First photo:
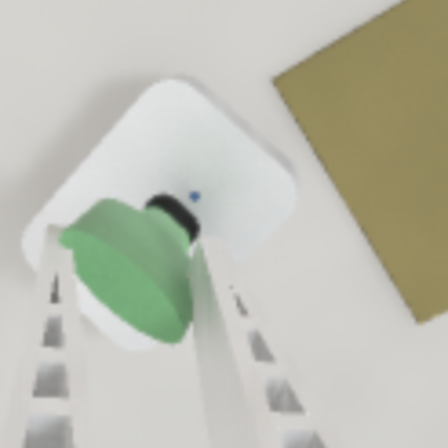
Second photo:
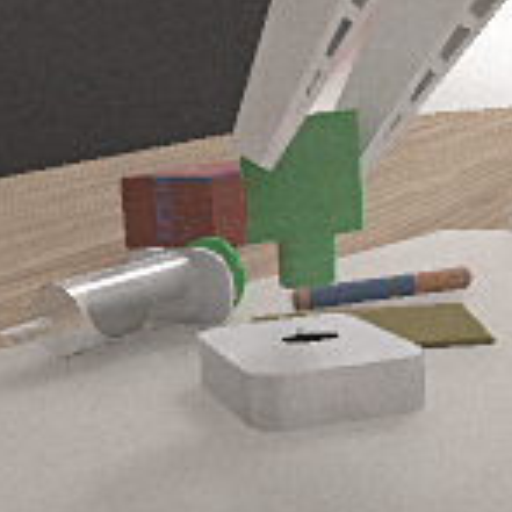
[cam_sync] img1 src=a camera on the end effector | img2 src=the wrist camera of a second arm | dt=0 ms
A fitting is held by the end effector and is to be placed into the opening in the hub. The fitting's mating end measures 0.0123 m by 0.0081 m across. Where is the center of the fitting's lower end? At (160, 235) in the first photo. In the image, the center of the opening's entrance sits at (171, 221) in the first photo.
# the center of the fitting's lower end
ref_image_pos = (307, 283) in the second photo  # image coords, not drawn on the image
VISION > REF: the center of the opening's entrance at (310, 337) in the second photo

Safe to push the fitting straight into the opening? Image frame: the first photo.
Yes. It's lined up and straight, so slide it straight in.
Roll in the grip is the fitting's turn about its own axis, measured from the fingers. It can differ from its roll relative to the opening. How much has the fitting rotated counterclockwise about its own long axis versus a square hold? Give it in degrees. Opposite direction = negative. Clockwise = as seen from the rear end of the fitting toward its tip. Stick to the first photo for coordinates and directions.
-34
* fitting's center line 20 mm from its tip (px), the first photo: (139, 262)
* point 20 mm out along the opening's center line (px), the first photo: (152, 245)
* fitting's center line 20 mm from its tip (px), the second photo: (302, 188)
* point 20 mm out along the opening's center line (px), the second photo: (305, 244)
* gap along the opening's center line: 11.6 mm
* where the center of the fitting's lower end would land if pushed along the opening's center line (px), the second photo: (310, 337)
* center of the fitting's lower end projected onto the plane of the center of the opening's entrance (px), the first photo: (171, 221)
